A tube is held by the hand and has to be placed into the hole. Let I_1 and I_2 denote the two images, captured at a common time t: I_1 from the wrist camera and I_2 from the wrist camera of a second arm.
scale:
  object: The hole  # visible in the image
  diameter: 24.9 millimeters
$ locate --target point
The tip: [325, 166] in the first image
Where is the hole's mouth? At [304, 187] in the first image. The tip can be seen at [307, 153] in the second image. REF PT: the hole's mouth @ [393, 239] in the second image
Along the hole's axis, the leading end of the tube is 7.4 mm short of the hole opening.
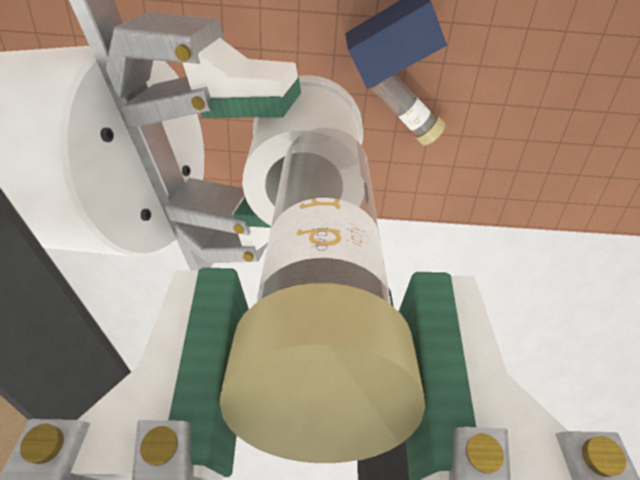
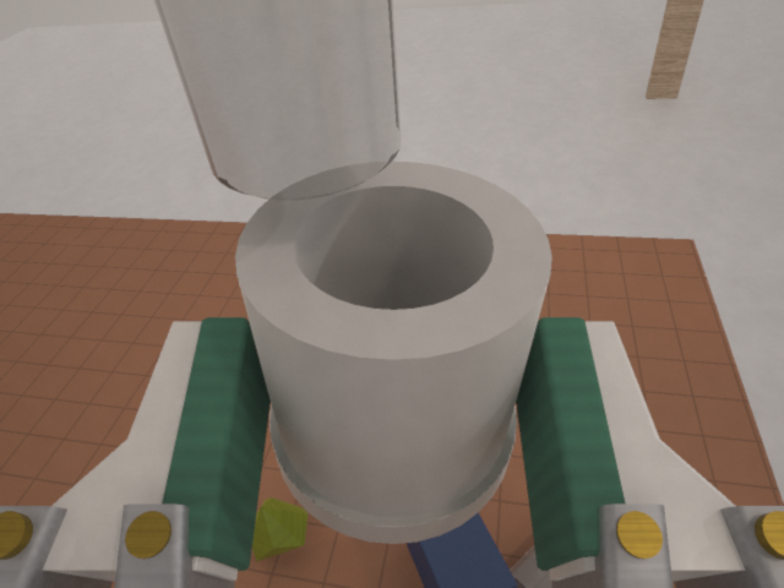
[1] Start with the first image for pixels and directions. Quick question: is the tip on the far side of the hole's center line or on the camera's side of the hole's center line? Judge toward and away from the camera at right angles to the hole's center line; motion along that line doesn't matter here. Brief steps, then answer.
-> The first image: tip at [325, 166], hole at [304, 187]
The second image: tip at [307, 153], hole at [393, 239]
Let g be the gap along the axis, d the offset away from the first image's camera, and s the offset to the right in the first image
s ≈ 6.3 mm
In the first image it looks -6.4 mm out along the axis: 0.55 g + 0.84 d - 0.03 s = -6.4
In the second image it looks 10.9 mm out along the axis: 0.79 g - 0.11 d + 0.6 s = 10.9
Solving: g = 7.3 mm, d = -12.2 mm
Answer: camera's side

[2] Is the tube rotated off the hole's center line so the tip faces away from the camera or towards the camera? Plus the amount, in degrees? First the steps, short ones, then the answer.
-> If it were straight, the tube would be seen about 30° from end-on
It's seen about 26° from end-on
Its tail end leans 30 - 26 = 4° towards the camera, so its tip points away from the camera
Answer: 4 degrees away

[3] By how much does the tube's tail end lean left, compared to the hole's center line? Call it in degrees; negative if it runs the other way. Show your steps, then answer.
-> Tip at [325, 166]
50 mm back along its center line: [323, 283]
If it were straight, that would be at [325, 296]
The difference has a component of 2.0 px left
At about 5.14 px/mm, that's 2.0 / 5.14 = 0.4 mm
Its tail end leans asin(0.4 / 50) = 0° that way
Answer: 0

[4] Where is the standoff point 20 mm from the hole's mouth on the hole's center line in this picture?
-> [301, 226]

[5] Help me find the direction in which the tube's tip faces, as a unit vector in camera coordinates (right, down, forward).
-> [0.02, -0.59, 0.81]

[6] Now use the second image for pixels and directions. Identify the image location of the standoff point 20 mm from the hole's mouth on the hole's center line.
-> [393, 78]

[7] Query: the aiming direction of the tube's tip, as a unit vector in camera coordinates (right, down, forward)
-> [0.07, 0.73, 0.68]

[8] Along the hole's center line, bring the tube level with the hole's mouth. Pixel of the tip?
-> [313, 202]

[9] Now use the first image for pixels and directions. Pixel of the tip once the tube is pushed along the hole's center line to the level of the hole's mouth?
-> [325, 154]

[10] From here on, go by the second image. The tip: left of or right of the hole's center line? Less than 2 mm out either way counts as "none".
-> left

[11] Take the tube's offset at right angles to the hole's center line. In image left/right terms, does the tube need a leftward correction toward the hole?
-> No
